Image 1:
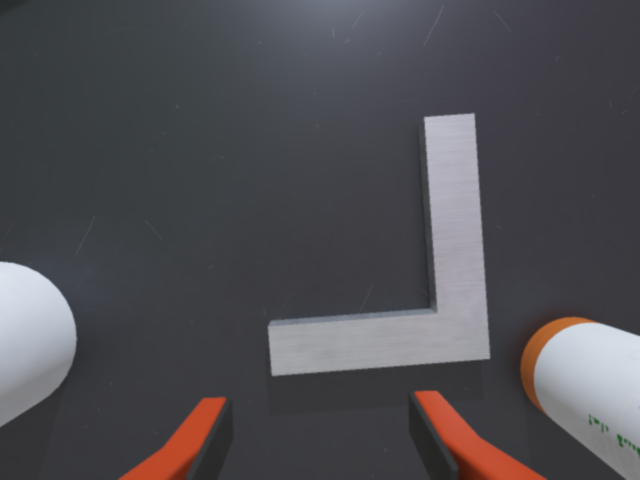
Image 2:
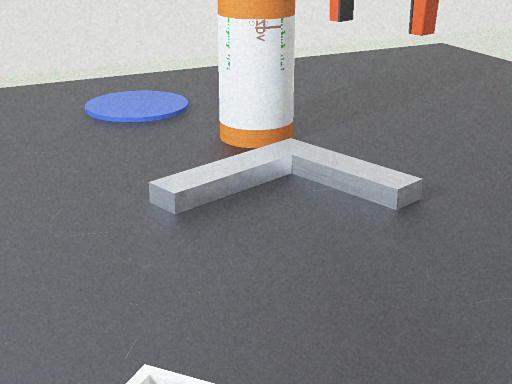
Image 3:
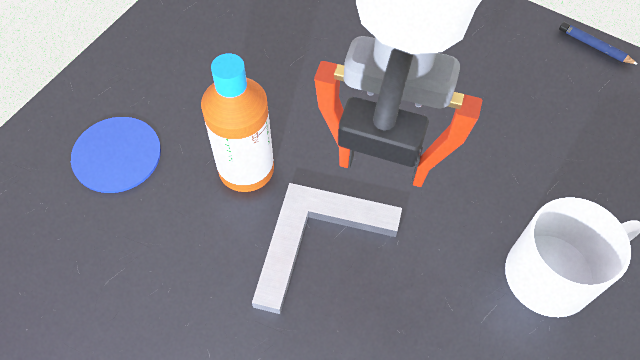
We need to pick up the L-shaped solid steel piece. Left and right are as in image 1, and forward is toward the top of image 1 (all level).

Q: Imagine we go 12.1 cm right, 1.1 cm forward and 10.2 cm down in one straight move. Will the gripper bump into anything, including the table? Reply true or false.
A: true
